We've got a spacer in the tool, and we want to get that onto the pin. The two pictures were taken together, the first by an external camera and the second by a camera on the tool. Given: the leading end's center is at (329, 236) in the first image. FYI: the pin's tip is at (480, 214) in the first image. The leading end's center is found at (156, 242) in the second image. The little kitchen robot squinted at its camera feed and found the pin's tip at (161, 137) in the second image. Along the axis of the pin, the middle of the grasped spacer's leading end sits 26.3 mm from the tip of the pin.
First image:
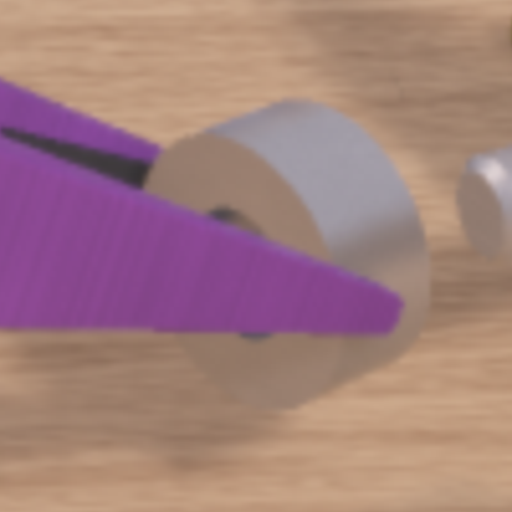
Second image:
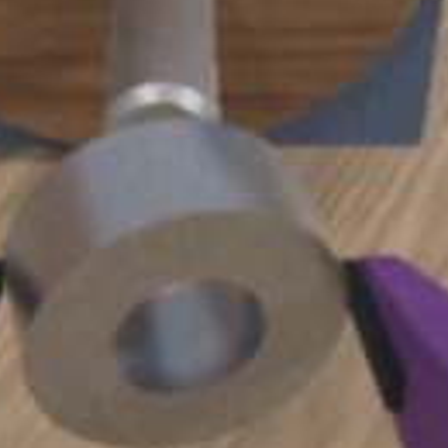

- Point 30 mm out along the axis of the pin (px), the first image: (310, 260)

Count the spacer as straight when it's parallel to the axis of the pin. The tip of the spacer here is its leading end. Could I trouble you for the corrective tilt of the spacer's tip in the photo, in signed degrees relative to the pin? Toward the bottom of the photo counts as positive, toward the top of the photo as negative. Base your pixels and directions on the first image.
+6.1°

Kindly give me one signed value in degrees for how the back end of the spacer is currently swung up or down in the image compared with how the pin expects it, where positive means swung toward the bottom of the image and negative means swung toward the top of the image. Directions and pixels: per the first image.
+6.1°

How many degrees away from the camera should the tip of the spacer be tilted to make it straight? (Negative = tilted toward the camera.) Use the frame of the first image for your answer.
-12.3°

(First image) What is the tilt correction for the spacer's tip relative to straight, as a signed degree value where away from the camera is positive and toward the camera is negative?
-12.3°
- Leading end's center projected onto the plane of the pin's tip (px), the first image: (478, 195)
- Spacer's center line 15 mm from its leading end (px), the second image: (183, 320)

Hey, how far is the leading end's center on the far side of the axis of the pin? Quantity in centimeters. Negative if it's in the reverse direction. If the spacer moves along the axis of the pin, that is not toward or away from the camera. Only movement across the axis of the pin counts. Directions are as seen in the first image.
-0.1

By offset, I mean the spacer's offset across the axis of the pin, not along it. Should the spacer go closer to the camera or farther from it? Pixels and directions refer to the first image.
Farther
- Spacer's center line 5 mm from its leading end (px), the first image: (305, 246)
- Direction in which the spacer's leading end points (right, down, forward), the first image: [0.62, -0.36, 0.70]
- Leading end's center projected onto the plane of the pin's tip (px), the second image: (158, 122)
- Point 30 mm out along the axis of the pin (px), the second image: (159, 276)
